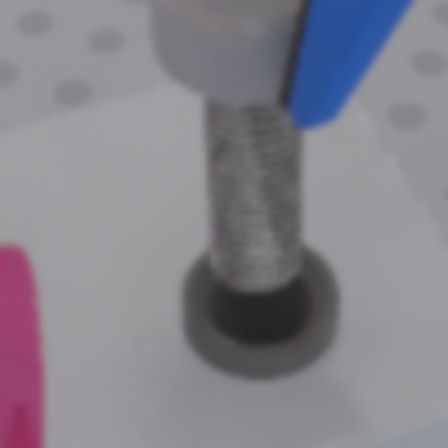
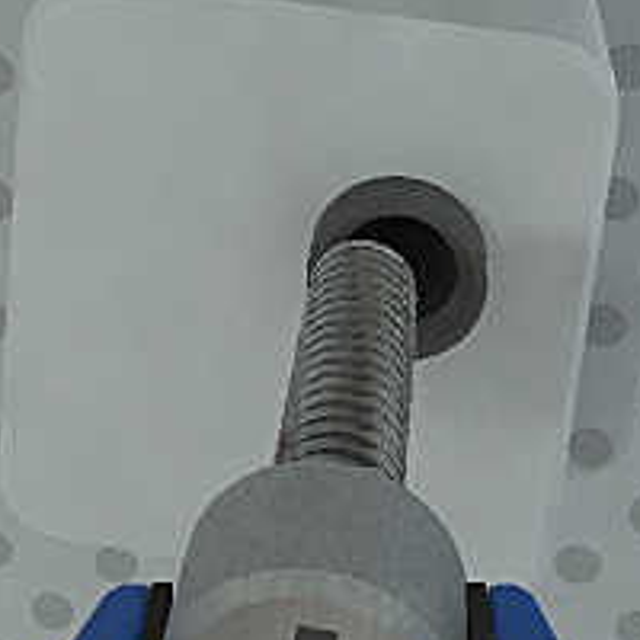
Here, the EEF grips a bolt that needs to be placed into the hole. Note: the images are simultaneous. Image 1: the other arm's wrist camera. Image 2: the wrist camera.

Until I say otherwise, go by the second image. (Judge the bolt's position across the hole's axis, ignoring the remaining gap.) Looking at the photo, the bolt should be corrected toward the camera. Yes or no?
No

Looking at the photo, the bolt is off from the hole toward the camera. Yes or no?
Yes

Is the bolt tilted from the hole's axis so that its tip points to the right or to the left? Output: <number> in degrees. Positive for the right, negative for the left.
0
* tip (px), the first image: [255, 257]
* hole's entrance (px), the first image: [260, 294]
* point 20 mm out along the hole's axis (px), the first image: [259, 187]
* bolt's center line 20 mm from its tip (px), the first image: [254, 148]
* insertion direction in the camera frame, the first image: [-0.02, 0.72, 0.69]
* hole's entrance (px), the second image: [396, 280]
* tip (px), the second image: [363, 286]
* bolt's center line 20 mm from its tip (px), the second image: [346, 418]
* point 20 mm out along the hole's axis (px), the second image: [384, 409]
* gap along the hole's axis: 2.9 mm
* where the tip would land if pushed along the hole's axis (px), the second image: [365, 269]
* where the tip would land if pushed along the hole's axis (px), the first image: [255, 272]
